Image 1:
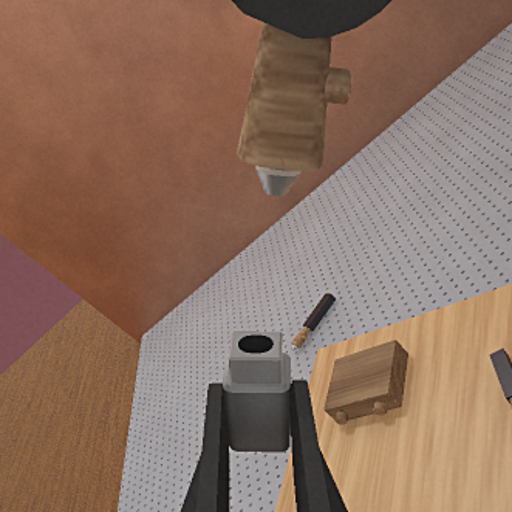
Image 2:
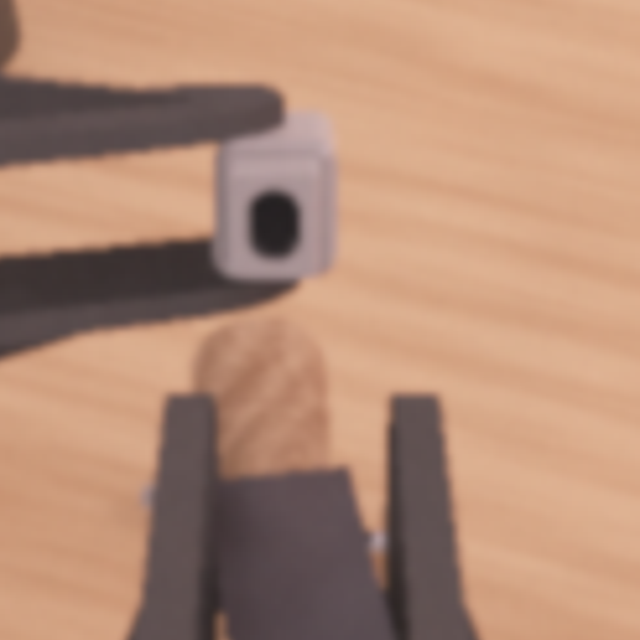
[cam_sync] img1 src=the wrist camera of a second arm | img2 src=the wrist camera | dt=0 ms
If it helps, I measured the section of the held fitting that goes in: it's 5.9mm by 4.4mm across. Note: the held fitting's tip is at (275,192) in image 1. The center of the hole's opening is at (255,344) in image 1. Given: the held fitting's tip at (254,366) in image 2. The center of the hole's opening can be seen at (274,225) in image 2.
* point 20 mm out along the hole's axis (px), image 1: (250,242)
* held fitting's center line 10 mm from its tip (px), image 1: (285,115)
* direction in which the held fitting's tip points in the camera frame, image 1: [-0.12, 0.77, 0.63]
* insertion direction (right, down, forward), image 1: [0.03, 0.72, 0.70]
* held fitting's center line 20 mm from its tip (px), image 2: (278,505)
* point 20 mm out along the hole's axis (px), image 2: (270,281)
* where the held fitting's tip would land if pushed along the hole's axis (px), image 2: (263,271)
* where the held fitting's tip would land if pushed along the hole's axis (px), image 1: (278,347)
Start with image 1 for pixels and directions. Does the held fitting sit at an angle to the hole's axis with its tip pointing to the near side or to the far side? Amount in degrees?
5° to the near side
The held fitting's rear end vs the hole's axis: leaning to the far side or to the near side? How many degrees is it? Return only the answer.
5° to the far side
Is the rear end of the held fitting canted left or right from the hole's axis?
right
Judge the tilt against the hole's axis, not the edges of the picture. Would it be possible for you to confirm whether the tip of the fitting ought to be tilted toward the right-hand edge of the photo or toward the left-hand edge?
It ought to be tilted toward the right-hand edge.
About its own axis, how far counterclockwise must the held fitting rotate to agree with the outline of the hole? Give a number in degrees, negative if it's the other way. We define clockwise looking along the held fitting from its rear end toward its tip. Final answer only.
-5
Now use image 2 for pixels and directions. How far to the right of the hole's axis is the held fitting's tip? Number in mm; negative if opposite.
-1
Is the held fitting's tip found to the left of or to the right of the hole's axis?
left
